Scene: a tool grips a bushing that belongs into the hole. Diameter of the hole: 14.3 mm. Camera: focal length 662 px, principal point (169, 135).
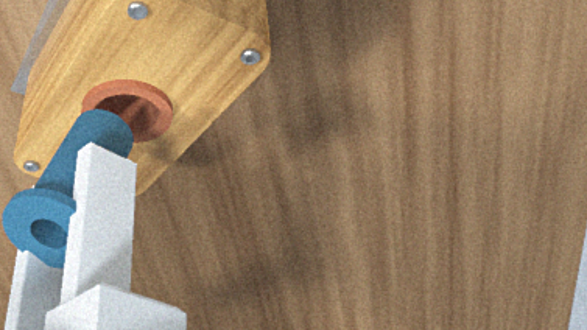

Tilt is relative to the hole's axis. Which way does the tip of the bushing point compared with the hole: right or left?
Right
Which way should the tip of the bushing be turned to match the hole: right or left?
Left
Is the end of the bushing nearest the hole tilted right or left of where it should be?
right
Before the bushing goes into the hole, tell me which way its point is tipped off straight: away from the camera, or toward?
Away
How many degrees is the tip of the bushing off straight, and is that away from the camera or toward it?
14°, away from the camera
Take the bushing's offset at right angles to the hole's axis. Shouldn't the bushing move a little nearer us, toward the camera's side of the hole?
No
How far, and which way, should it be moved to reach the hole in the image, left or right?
4.8 mm right
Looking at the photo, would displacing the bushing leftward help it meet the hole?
No
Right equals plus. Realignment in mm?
4.8 mm
